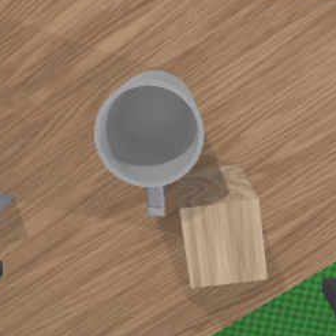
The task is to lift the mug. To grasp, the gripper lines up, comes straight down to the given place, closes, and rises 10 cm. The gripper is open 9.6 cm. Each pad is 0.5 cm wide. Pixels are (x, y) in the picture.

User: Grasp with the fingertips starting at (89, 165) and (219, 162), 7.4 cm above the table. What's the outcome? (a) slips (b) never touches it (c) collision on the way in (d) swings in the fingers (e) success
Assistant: e
